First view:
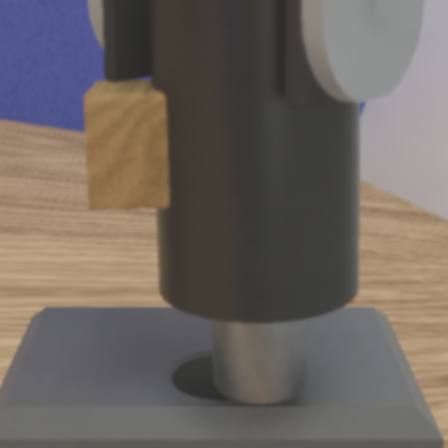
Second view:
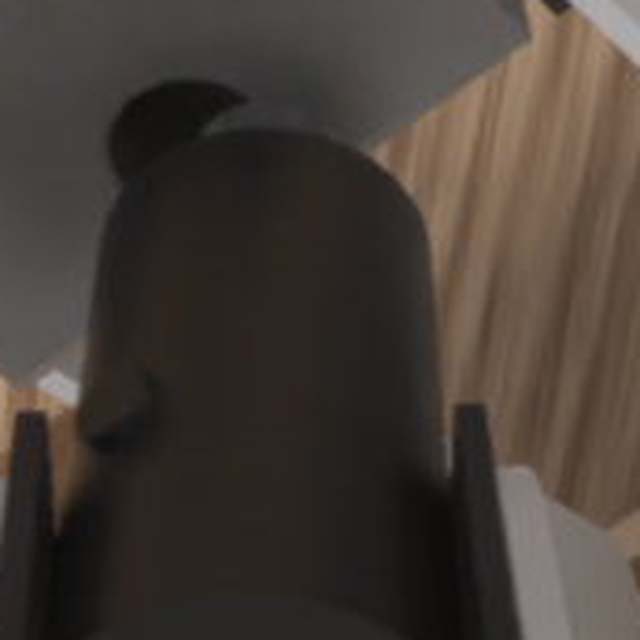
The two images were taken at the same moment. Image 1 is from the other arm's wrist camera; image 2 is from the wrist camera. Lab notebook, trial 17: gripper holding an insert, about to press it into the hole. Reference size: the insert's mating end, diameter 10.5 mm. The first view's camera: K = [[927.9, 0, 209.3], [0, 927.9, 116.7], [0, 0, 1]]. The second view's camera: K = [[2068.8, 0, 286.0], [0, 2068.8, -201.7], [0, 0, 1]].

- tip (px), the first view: (260, 382)
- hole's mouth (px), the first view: (221, 373)
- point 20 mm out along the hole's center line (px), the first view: (221, 208)
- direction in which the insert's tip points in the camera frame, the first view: [0.03, 0.98, 0.17]
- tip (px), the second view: (268, 157)
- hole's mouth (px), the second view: (188, 151)
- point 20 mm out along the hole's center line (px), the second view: (182, 345)
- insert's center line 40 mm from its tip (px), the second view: (254, 611)
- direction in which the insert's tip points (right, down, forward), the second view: [0.01, -0.45, 0.89]
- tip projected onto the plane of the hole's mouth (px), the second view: (268, 151)
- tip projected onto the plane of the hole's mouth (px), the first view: (260, 389)

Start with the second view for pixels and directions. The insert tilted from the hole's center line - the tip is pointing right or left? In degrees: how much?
right, 2.1°

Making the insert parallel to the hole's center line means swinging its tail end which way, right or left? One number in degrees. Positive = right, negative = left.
+2.1

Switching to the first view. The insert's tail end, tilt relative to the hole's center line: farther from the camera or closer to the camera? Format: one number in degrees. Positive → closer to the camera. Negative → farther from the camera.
-1.4

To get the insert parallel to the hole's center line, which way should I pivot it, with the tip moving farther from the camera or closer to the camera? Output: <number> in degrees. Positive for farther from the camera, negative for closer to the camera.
+1.4

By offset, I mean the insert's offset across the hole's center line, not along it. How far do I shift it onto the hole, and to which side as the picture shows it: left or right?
4.4 mm to the left

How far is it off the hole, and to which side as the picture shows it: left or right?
4.4 mm to the right
